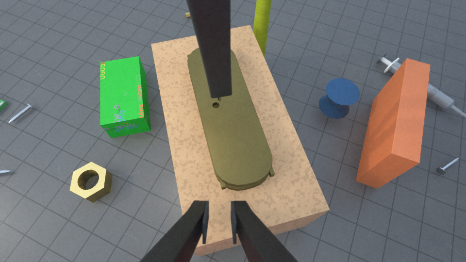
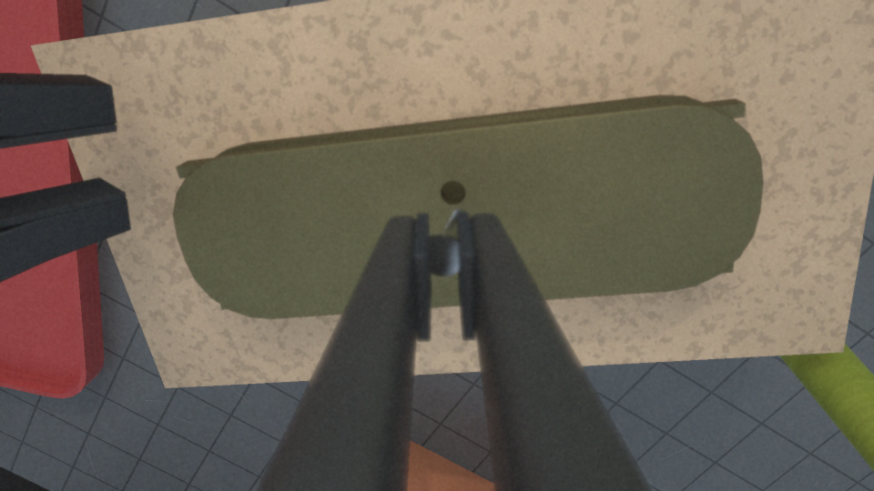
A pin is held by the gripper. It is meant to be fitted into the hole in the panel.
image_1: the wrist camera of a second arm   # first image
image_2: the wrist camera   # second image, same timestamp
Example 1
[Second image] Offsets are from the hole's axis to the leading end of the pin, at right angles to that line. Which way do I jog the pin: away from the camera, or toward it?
toward
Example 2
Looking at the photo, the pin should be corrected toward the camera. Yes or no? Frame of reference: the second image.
Yes
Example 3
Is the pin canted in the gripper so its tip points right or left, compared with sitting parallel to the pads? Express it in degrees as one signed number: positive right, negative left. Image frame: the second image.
11
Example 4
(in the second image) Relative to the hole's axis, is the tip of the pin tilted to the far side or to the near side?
Far side
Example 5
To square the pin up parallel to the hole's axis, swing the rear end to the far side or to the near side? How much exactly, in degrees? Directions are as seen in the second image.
Far side, 2°
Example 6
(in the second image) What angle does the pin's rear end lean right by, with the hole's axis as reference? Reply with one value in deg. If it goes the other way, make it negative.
-6
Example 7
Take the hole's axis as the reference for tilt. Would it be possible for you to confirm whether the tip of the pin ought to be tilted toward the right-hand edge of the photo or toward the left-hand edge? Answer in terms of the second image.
It ought to be tilted toward the left-hand edge.
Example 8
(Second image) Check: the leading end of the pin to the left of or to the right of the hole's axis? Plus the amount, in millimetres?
Right, 3.2 mm
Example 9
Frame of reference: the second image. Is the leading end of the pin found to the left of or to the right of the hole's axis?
Right
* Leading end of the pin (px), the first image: [219, 101]
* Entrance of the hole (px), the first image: [215, 105]
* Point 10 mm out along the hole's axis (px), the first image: [215, 98]
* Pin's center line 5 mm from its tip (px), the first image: [219, 98]
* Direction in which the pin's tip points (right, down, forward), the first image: [0.04, 0.38, 0.93]
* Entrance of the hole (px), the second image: [453, 192]
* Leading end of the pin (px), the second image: [463, 209]
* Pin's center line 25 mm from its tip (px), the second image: [445, 248]
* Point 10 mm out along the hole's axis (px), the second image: [449, 207]
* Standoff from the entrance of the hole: 0.9 mm
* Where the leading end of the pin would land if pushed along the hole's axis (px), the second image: [464, 208]
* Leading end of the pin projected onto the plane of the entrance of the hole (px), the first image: [219, 102]
